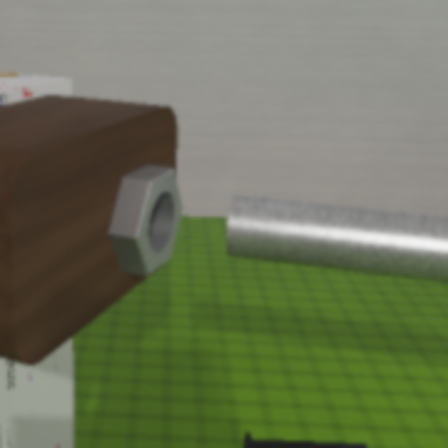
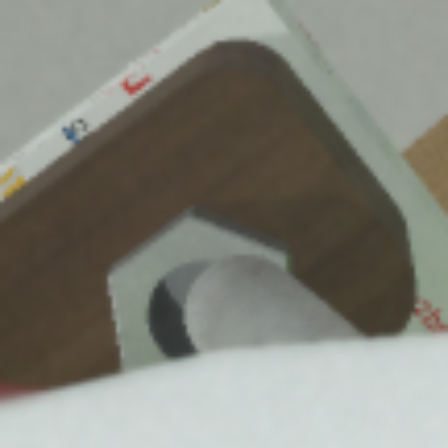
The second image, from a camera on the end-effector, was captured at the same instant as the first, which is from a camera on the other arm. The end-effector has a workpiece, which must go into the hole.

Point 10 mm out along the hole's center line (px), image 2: (201, 336)
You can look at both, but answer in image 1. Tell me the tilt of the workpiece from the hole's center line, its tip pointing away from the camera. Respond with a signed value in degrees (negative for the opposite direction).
-9.8
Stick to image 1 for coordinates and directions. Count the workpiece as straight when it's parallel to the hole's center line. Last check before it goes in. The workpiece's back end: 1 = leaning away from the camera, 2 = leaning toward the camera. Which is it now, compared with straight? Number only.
1
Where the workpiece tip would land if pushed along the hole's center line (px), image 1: (173, 215)
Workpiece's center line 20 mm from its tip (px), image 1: (328, 236)
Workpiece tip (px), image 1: (231, 225)
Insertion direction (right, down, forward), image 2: [-0.07, -0.28, 0.96]
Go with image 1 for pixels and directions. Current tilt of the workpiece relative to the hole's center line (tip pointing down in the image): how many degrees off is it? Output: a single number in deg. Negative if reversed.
+3.3
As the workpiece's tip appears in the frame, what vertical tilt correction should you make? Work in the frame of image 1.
Tip tilted up
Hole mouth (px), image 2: (205, 316)
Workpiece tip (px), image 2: (244, 313)
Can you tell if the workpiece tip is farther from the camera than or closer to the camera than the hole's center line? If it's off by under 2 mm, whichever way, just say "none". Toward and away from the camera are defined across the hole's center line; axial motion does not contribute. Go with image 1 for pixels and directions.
Farther
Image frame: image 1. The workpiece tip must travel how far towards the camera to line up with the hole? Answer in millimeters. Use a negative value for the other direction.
+6
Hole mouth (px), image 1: (161, 222)
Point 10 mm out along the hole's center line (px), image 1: (205, 229)
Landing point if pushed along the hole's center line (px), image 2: (248, 287)
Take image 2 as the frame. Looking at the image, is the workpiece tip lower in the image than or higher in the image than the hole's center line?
Higher
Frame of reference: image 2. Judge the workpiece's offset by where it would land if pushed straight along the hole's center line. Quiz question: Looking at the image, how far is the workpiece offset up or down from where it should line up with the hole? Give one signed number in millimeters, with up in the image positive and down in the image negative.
+3 mm
